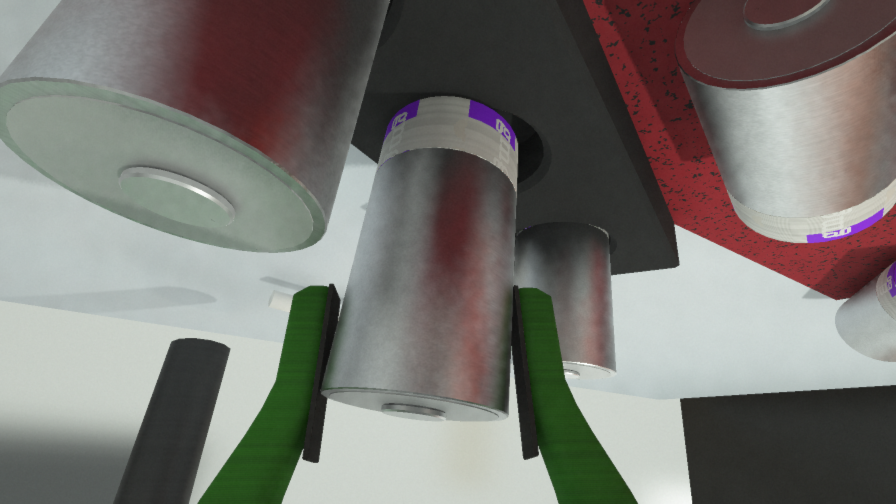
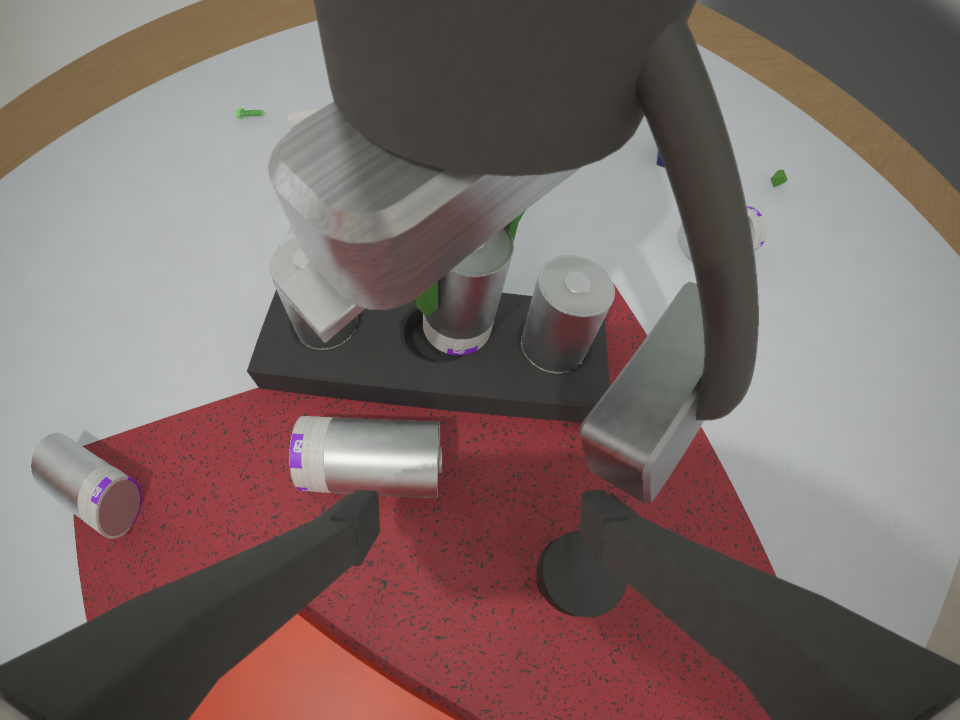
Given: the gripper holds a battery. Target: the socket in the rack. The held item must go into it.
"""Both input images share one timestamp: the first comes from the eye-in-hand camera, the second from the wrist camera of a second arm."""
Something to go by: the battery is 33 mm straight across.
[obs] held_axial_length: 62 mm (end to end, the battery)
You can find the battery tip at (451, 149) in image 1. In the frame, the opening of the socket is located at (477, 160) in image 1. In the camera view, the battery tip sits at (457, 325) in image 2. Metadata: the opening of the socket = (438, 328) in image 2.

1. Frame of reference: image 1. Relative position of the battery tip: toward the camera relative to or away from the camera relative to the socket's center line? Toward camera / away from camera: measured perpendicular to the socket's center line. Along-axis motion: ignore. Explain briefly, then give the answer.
Image 1: tip at (451, 149), socket at (477, 160)
Image 2: tip at (457, 325), socket at (438, 328)
Let g be the gap along the axis, d the offset away from image 1's camera, and s the offset to the right in image 1
s ≈ -7.1 mm
In image 1 it looks -2.1 mm out along the axis: 0.79 g + 0.61 d + 0.03 s = -2.1
In image 2 it looks 9.0 mm across the axis (right is positive): -0.69 d - 0.72 s = 9.0
Solving: g = 2.0 mm, d = -5.6 mm
Answer: Toward
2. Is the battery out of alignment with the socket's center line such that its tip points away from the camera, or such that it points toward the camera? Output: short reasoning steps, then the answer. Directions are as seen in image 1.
If it were straight, the battery would be seen about 51° from end-on
It's seen about 47° from end-on
Its back end leans 51 - 47 = 4° toward the camera, so its tip points away from the camera
Answer: Away
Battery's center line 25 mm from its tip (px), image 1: (439, 234)
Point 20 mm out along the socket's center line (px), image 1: (470, 226)
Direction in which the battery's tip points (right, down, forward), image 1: [0.11, -0.87, 0.47]
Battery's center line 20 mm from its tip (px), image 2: (460, 301)
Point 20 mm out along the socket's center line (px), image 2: (438, 304)
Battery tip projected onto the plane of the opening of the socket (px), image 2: (457, 327)
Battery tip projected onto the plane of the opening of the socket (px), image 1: (452, 143)
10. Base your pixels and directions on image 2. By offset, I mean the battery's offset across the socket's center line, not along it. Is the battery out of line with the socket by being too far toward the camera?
No
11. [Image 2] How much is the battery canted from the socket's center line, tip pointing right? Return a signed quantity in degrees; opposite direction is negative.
-3
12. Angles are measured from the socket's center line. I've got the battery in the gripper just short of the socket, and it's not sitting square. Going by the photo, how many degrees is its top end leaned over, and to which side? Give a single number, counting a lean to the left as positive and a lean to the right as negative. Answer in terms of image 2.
-3°
